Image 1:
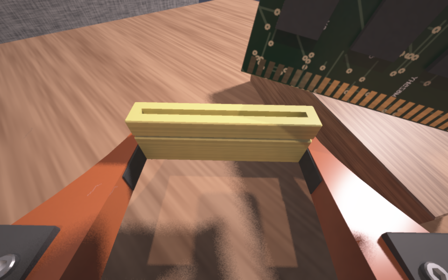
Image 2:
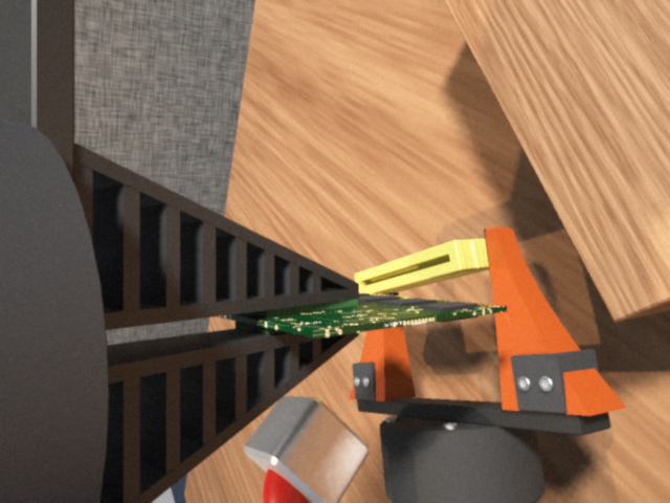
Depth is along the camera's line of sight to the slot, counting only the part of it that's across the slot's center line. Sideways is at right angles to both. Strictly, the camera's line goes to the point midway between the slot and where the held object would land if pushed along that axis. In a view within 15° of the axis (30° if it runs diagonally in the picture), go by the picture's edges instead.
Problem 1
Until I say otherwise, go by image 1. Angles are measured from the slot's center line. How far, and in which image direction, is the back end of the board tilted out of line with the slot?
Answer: 8° to the right
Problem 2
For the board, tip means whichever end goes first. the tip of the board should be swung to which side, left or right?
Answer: right
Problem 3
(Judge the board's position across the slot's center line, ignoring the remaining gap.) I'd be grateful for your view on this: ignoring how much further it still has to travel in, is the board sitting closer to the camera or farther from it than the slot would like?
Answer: closer
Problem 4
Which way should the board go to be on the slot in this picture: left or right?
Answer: left
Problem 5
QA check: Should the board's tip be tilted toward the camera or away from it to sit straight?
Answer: The tip should be tilted 5° away from the camera.
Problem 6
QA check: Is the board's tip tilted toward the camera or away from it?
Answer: The tip is tilted 5° toward the camera.
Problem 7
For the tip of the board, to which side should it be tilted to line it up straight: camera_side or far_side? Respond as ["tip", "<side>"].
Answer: ["tip", "far_side"]
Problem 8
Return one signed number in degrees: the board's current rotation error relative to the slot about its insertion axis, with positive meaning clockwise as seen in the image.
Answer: 13
